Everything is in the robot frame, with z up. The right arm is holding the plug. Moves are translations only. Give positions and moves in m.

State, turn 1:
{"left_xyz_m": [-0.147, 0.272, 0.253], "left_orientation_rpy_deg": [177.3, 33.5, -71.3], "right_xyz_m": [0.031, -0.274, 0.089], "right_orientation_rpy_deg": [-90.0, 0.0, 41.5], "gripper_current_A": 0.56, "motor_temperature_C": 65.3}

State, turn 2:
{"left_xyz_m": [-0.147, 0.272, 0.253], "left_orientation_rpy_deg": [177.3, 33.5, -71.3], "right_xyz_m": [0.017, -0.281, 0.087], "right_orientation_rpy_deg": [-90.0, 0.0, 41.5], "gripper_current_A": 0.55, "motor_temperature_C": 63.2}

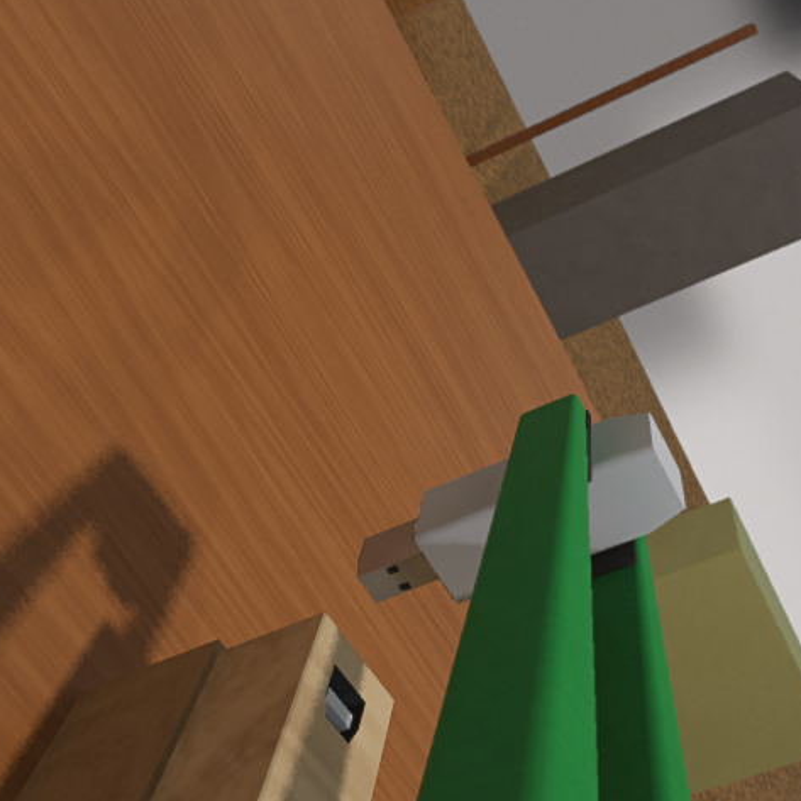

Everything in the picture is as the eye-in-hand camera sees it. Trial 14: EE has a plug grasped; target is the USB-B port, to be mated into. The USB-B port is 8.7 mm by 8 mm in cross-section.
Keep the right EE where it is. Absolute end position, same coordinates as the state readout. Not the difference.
[0.017, -0.281, 0.087]
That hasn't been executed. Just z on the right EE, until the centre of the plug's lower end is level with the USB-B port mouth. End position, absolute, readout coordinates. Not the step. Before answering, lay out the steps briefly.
Now at [0.017, -0.281, 0.087]
Move by [0.000, 0.000, -0.006]
x: 0.017 + 0.000 = 0.017
y: -0.281 + 0.000 = -0.281
z: 0.087 - 0.006 = 0.081
Answer: [0.017, -0.281, 0.081]
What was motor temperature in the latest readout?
63.2 C
